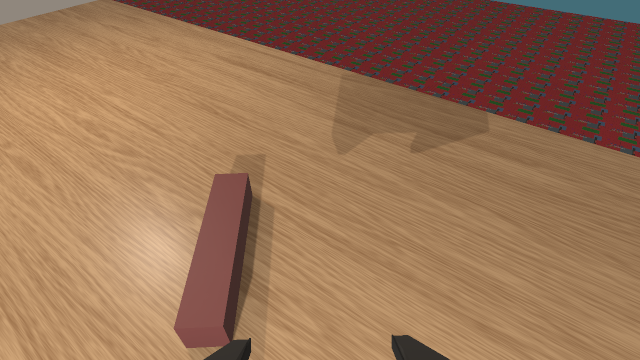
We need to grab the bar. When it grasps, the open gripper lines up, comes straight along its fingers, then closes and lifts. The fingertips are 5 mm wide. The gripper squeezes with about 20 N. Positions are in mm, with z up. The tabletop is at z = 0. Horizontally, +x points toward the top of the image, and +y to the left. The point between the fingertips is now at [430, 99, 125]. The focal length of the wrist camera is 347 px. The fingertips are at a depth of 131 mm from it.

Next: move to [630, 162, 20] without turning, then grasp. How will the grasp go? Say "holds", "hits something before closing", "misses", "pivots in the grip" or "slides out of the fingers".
hits something before closing

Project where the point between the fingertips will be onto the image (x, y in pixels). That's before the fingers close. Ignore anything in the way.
[259, 184]

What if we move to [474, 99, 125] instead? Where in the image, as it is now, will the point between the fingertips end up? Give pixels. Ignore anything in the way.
[321, 247]

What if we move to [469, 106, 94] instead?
[308, 291]

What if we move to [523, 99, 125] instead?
[320, 177]

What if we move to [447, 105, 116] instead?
[308, 310]

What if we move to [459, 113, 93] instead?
[294, 310]

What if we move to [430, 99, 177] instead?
[319, 265]

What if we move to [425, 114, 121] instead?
[280, 359]
